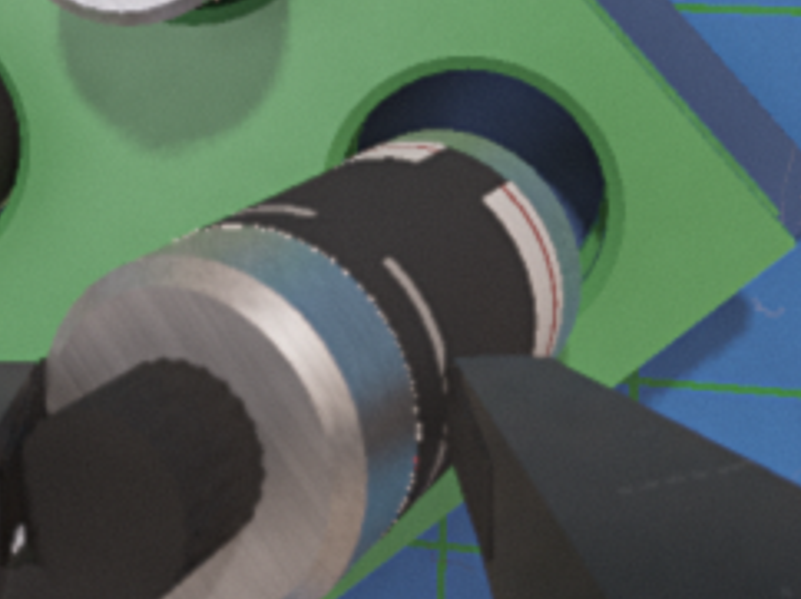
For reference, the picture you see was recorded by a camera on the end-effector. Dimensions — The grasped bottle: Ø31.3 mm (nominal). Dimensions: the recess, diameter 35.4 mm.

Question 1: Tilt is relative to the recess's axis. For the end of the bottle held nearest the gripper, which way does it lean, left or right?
left

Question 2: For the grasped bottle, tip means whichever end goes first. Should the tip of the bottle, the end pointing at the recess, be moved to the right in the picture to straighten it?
No

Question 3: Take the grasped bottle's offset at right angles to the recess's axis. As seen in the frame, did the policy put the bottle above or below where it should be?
Below

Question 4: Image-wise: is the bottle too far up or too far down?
Too far down
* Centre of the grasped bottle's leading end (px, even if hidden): (456, 259)
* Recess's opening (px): (469, 206)
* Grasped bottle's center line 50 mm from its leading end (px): (250, 403)

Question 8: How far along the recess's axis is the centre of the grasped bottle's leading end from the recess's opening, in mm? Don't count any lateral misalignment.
Unclear from nearly end-on: roughly 2 to 23 mm. A look from the side would help.
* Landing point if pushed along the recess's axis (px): (466, 218)
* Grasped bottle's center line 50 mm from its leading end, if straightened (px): (416, 424)
